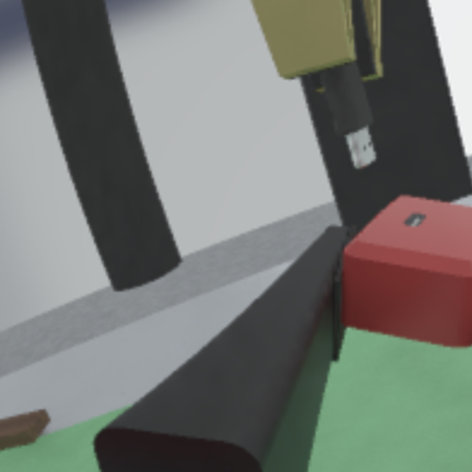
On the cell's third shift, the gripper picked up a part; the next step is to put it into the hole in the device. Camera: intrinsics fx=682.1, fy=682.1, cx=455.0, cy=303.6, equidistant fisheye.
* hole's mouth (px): (415, 219)
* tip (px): (365, 163)
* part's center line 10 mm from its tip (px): (351, 114)
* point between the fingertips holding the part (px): (333, 76)
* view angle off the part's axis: 82 degrees
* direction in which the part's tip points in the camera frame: [0.24, 0.90, 0.36]
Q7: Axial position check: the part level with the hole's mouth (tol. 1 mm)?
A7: no
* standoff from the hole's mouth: 9.9 mm
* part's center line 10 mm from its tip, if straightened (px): (370, 113)
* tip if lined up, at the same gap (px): (420, 170)
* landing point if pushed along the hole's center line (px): (361, 211)
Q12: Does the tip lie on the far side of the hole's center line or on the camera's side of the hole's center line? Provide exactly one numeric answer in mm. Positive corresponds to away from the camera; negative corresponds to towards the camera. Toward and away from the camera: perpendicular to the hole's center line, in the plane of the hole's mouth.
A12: 2.2
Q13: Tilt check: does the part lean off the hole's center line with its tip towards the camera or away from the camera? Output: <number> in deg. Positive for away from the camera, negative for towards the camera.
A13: -4
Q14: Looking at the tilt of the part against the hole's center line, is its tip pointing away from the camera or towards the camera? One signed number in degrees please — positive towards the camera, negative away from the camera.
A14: 4
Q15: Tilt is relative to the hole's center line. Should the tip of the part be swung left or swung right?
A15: It should be swung left.
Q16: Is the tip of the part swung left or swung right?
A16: It's swung right.
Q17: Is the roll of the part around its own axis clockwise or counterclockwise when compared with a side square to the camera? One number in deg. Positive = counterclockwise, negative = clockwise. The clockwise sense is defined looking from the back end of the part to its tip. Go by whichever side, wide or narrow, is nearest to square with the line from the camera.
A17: -18
